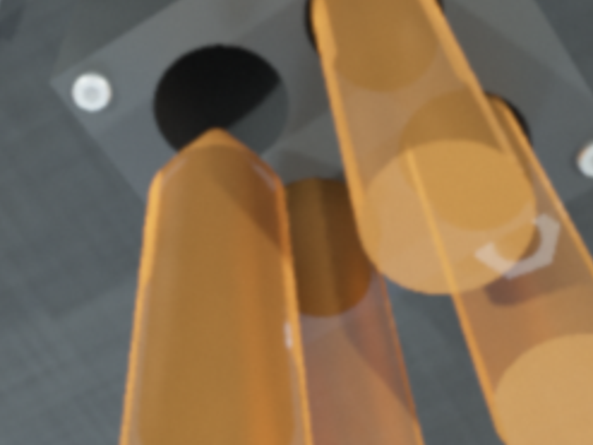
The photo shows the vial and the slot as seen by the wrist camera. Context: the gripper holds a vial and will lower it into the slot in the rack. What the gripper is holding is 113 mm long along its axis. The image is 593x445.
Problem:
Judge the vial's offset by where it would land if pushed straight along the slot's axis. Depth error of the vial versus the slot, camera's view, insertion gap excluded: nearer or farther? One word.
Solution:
farther
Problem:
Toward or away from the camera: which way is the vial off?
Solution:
Away from the camera
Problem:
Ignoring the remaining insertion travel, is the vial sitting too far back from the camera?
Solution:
Yes.
